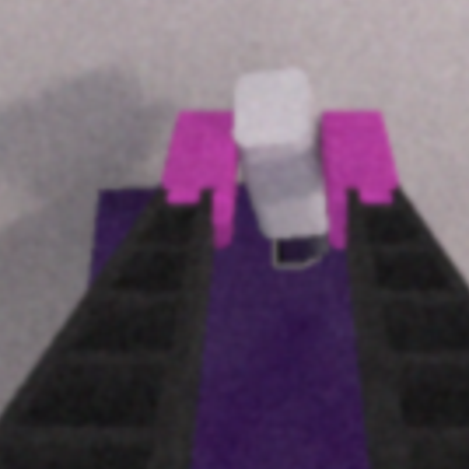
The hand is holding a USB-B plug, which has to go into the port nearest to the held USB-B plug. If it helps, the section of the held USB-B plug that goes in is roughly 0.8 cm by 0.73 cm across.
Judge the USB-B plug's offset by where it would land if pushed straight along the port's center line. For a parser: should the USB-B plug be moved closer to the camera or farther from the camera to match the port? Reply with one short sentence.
It should be moved farther from the camera.

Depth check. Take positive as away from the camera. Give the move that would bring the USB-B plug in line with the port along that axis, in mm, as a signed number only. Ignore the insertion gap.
+8.5

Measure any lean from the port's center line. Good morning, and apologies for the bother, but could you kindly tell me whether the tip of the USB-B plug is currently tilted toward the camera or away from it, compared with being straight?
Away

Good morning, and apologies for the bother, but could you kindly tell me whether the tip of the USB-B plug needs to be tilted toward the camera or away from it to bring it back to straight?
Toward

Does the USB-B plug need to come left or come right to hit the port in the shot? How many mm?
Left, 1.8 mm

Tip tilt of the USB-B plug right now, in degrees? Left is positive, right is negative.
-9°
